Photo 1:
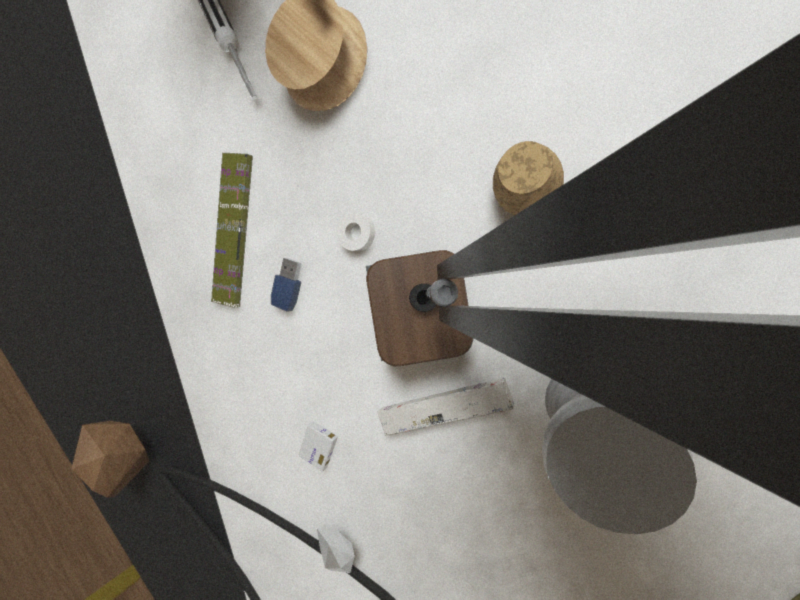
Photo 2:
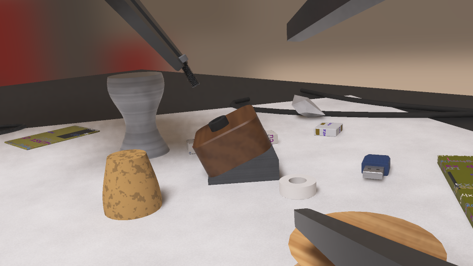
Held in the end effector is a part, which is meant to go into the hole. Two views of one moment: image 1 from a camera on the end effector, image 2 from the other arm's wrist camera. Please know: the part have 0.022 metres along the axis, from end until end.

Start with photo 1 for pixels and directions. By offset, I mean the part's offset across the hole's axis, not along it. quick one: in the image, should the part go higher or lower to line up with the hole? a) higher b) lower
b
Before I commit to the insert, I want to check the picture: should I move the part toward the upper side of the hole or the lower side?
Move it toward the lower side in the picture.
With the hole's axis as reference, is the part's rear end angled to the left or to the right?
Right
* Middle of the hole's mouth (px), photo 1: (424, 297)
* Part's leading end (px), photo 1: (433, 293)
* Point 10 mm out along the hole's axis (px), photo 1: (426, 297)
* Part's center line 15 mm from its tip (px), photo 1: (441, 292)
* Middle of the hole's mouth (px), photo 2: (216, 119)
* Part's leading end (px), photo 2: (196, 85)
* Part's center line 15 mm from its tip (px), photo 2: (184, 65)
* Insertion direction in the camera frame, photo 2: [0.45, 0.86, 0.24]
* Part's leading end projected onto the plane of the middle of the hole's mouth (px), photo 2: (214, 121)
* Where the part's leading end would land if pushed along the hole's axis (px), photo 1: (426, 293)
